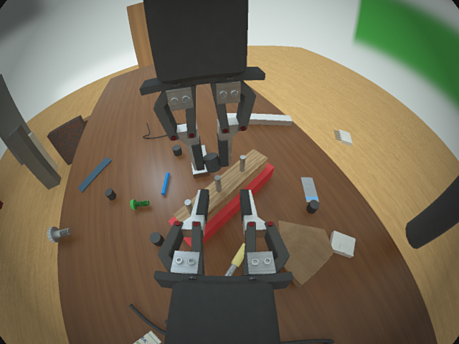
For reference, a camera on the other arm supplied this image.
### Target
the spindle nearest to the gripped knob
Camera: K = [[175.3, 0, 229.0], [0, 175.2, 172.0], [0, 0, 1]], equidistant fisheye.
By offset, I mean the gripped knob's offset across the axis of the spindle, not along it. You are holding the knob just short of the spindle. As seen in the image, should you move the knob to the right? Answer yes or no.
Yes
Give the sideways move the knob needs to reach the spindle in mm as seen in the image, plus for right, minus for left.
+2.5 mm
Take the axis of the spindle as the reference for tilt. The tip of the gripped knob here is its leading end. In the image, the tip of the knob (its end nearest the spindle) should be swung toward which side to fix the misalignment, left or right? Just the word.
left
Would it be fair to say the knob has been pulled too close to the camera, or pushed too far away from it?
pushed
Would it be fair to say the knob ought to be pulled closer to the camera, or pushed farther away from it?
pulled
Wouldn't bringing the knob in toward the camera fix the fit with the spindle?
Yes
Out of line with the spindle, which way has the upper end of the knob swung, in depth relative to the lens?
Away from the lens
